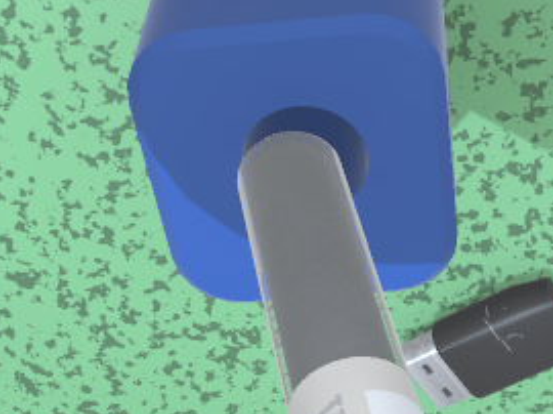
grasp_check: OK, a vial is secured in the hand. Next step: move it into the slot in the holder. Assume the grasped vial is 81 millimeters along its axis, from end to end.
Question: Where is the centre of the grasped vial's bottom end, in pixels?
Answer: (288, 172)

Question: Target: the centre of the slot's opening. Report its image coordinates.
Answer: (305, 161)

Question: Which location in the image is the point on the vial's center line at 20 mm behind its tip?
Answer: (317, 277)

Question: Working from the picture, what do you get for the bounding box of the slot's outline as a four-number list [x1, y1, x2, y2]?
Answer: [242, 106, 368, 213]

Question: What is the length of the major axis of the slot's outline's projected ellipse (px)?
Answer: 127

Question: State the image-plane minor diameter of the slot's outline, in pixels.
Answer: 106

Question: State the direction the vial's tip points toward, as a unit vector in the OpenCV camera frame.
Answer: [-0.20, -0.69, 0.70]

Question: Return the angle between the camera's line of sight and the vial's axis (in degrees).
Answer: 35

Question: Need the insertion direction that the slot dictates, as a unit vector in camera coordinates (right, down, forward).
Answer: [0.02, -0.71, 0.71]

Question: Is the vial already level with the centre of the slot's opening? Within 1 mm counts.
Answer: No

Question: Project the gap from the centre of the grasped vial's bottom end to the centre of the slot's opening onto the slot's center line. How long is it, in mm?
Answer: 9 mm

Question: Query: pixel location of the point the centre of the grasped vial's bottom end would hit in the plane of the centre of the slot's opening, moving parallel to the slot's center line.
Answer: (292, 131)

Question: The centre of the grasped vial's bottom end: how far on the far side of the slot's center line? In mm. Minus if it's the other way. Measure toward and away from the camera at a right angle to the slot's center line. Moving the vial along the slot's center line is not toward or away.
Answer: -4

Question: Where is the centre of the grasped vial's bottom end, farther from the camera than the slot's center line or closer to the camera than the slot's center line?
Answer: Closer

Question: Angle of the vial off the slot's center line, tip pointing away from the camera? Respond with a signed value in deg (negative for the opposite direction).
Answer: 2

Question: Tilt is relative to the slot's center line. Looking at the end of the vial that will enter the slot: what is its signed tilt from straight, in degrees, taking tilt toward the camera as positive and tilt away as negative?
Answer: -2°

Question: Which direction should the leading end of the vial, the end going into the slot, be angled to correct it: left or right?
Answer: right

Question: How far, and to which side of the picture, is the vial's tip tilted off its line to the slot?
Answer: 12° to the left
